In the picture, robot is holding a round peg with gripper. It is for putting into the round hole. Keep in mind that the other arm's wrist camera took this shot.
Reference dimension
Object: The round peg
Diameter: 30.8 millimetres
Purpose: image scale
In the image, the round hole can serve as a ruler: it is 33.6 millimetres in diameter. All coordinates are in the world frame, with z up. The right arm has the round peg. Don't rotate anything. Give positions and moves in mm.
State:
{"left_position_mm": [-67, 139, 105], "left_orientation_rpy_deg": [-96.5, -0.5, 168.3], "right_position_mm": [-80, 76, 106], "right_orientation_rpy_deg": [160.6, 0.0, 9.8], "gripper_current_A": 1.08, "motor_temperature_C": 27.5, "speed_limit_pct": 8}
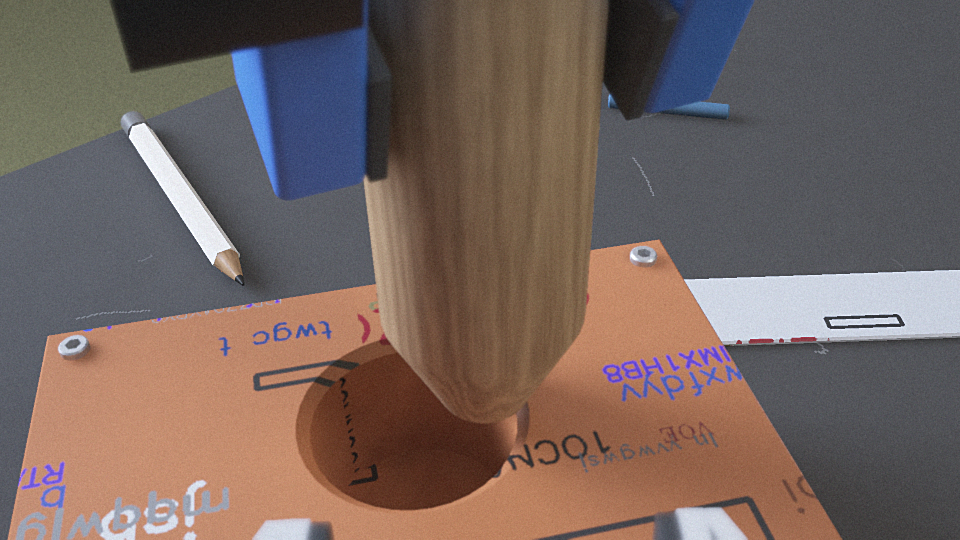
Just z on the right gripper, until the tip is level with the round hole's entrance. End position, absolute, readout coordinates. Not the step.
[-80, 76, 104]

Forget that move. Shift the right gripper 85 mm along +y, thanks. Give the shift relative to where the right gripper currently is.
[0, 85, 0]
